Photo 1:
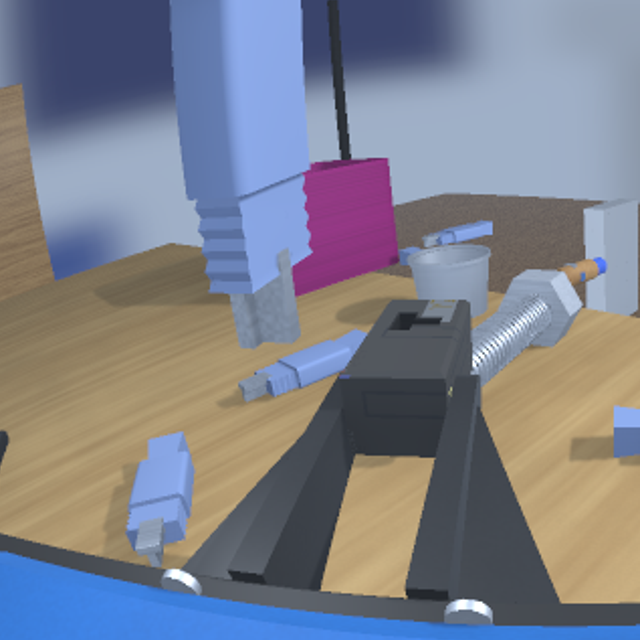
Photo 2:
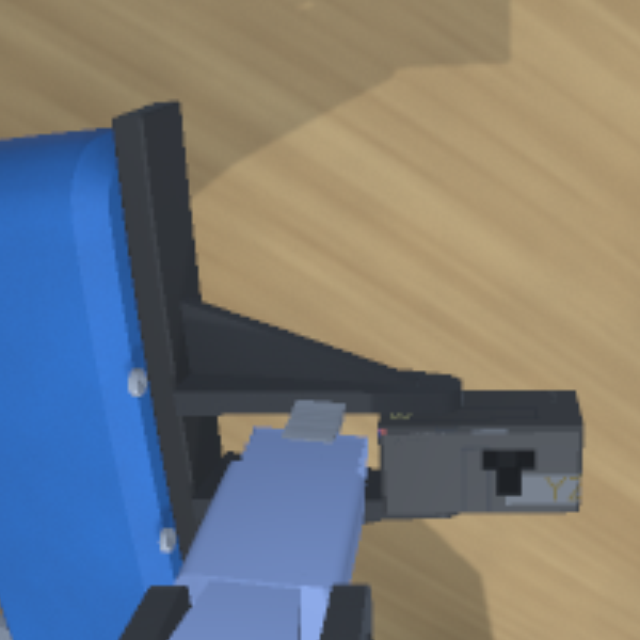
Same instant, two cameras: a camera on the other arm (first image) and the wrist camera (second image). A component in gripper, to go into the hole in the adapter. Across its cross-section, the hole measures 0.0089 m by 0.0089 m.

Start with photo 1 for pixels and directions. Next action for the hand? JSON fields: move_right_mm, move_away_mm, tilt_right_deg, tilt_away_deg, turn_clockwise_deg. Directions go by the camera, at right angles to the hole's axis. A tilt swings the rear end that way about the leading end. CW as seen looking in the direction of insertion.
{"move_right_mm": 24.5, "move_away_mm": 24.5, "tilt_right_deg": 1, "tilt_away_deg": 2, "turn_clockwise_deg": -7}
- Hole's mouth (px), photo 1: (417, 320)
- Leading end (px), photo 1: (274, 338)
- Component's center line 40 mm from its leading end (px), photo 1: (241, 61)
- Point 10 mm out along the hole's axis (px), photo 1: (413, 271)
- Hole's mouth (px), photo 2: (509, 473)
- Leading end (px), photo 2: (320, 422)
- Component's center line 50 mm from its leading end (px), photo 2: (257, 609)
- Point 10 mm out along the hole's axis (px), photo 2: (511, 502)
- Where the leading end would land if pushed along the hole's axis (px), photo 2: (327, 397)
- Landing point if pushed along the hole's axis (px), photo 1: (284, 394)

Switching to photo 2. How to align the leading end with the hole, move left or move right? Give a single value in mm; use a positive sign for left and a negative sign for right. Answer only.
-32.5

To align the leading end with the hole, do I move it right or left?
Right
